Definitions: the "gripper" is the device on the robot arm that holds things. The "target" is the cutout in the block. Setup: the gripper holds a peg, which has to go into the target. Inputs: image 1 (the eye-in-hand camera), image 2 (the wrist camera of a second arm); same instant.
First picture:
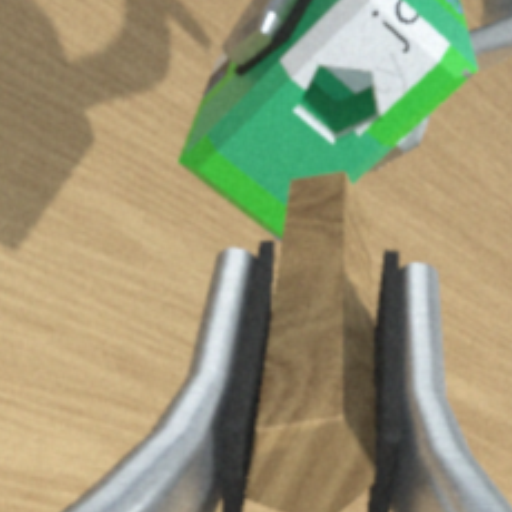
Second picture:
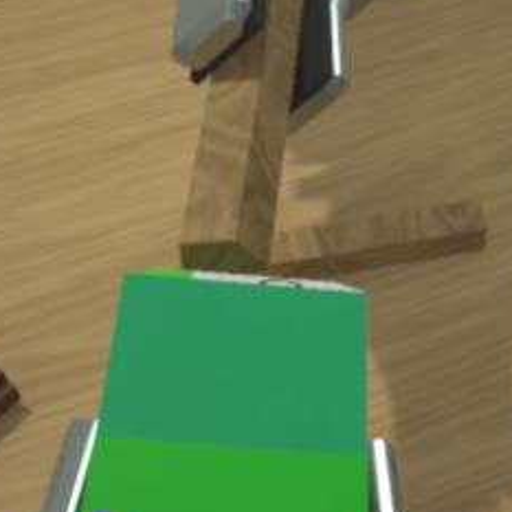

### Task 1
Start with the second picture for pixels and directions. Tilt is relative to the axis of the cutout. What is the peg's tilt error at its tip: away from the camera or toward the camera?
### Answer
The tip is off by 5.1° away from the camera.
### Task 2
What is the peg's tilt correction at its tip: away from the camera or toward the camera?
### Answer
The tip needs 5.1° toward the camera.
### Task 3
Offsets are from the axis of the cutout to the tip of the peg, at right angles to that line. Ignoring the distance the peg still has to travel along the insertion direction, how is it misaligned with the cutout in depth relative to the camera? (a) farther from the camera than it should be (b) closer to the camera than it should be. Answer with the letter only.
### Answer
a
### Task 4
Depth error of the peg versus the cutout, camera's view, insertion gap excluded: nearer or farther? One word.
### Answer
farther
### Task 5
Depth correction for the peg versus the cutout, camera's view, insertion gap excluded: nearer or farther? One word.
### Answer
nearer
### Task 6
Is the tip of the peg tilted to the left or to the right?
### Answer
The tip is tilted to the left.
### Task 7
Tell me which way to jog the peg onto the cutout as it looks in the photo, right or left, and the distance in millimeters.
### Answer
Right, 4.1 millimeters
